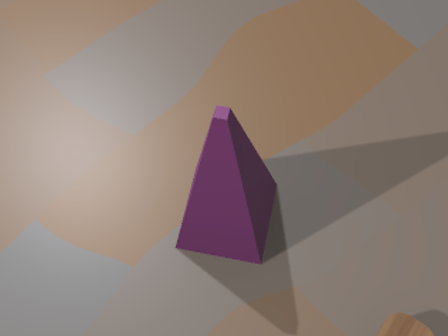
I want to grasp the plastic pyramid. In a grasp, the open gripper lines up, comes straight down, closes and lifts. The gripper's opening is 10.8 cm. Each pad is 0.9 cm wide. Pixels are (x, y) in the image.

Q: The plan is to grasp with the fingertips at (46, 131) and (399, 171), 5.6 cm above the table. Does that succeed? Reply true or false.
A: true
